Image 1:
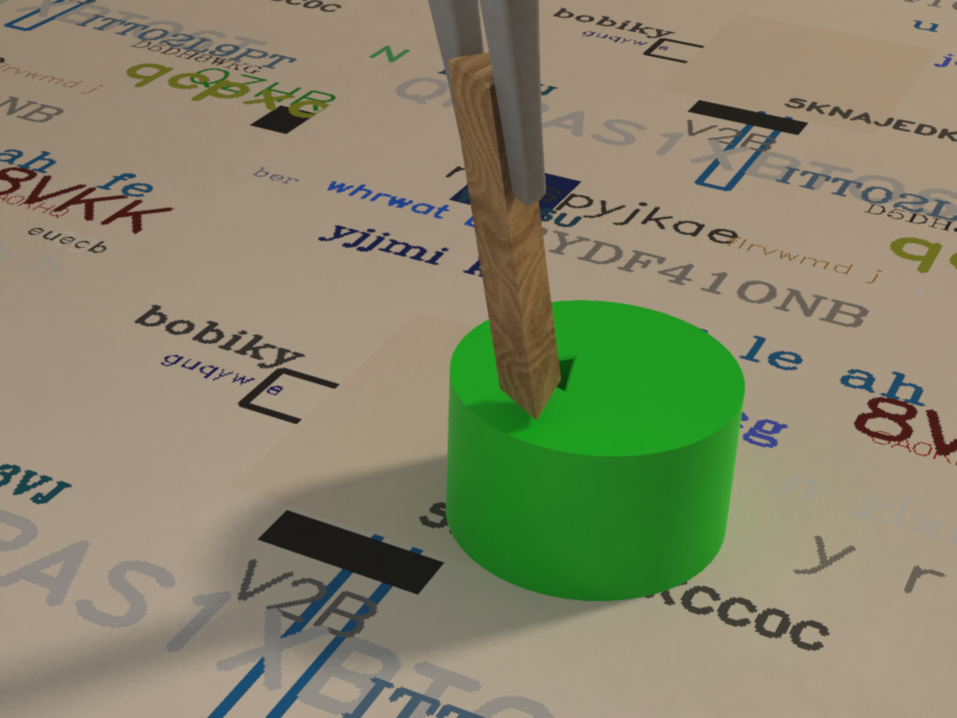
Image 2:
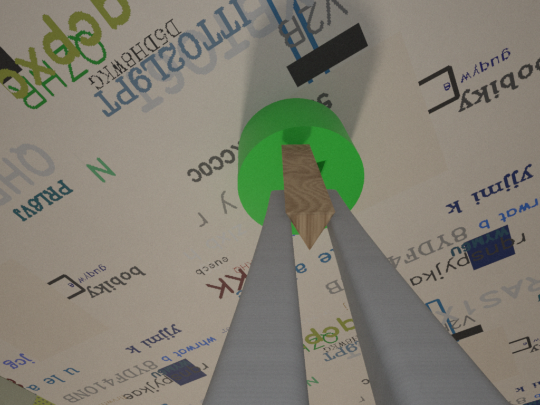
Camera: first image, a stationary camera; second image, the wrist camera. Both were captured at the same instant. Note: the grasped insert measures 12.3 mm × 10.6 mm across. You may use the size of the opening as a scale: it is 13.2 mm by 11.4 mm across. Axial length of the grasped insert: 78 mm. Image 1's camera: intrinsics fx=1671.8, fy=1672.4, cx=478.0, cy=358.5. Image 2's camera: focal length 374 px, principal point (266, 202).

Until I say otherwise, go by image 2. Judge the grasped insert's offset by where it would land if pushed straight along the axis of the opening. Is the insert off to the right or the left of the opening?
It's off to the left.
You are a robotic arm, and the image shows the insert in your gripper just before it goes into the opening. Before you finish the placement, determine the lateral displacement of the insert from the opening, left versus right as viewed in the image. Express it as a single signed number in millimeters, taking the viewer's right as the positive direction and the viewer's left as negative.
-6 mm
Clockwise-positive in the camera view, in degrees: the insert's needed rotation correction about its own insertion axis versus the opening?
-15°
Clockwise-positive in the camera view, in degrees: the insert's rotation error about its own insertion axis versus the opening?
15°
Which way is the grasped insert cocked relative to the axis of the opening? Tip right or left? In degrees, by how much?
0°
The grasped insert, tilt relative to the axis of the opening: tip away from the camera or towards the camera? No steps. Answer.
away
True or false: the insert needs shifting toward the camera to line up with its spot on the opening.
False
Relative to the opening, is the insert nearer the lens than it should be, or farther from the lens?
Nearer
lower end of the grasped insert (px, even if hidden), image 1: (532, 397)
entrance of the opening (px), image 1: (551, 370)
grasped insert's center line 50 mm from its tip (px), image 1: (504, 195)
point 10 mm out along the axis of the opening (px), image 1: (553, 328)
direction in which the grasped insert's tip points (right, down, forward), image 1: [0.12, 0.73, 0.67]
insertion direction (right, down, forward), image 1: [-0.03, 0.85, 0.52]
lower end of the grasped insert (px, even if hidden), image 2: (295, 152)
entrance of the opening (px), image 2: (313, 171)
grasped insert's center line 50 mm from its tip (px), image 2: (302, 189)
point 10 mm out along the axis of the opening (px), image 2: (317, 182)
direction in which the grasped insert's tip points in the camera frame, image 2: [0.02, -0.36, 0.93]
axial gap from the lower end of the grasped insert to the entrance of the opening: 0.2 cm
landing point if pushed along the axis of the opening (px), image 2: (294, 149)
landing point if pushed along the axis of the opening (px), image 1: (532, 406)
